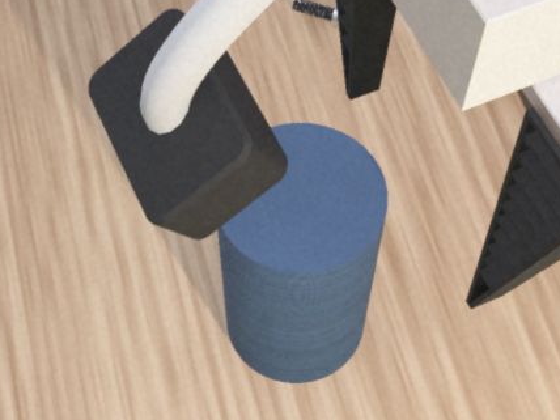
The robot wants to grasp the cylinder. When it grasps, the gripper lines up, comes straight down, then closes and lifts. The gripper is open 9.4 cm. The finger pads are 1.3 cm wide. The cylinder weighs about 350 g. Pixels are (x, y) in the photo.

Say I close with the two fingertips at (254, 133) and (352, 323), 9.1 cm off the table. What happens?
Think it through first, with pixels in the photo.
Way in: clear.
The fingers overlap it by 2.5 cm from their tips.
Width at the pads: 6.4 cm
Once gripped, the pads press on it head-on.
Weight: about 350 g
Center of mass: (297, 263), 0.1 cm horizontally from the middle of where it's gripped
The pads can hold that.
Answer: It's held firmly, and lifts cleanly.
